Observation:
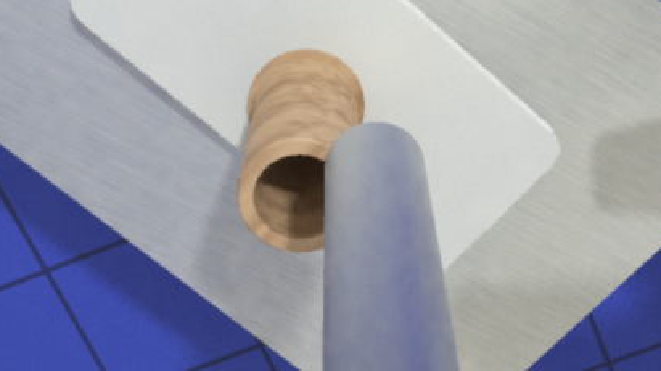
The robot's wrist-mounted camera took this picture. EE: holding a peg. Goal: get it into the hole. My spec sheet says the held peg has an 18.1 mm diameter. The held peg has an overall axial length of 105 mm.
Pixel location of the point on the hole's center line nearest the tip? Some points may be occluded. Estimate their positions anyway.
(297, 225)
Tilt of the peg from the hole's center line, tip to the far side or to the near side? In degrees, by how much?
6° to the near side
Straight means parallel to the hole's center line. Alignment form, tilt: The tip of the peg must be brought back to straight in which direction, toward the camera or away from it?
The tip must be brought back 6° away from the camera.
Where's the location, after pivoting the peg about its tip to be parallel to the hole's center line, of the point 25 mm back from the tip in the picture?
(380, 225)
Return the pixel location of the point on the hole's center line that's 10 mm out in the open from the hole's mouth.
(298, 220)
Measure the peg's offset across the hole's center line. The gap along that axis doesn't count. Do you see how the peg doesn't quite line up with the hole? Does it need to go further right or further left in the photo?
It needs to go further left.
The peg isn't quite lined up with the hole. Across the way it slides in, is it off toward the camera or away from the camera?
toward
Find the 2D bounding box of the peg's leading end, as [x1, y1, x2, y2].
[332, 125, 416, 199]
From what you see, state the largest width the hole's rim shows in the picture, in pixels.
93
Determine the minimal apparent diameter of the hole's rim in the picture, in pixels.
84
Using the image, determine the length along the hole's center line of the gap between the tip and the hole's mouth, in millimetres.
11.9
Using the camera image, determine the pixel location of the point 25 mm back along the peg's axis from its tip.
(380, 239)
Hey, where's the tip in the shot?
(374, 162)
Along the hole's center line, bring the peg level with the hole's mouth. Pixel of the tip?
(372, 138)
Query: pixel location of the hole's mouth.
(299, 197)
